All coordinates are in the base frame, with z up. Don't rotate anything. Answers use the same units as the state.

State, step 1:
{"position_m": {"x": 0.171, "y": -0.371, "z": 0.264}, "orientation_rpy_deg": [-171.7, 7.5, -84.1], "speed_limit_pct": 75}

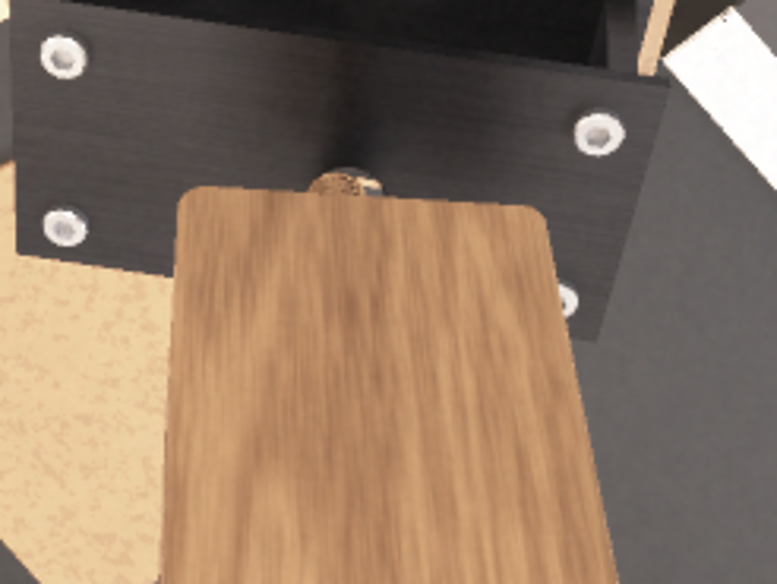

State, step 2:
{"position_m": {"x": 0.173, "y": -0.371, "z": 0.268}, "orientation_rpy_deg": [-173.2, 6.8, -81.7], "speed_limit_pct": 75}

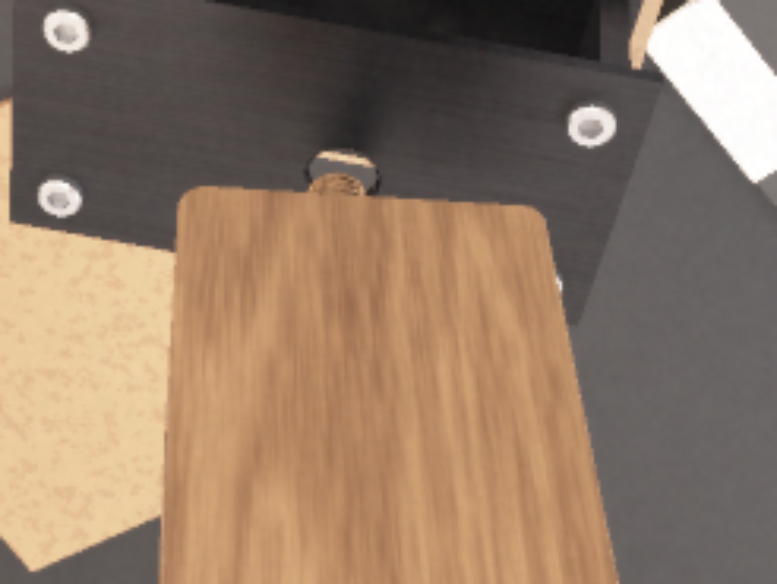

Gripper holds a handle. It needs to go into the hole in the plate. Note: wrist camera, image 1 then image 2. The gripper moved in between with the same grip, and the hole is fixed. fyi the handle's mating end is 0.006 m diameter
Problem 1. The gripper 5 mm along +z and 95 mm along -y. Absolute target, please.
{"x": 0.173, "y": -0.466, "z": 0.273}
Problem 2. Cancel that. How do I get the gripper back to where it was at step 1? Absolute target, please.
{"x": 0.171, "y": -0.371, "z": 0.264}
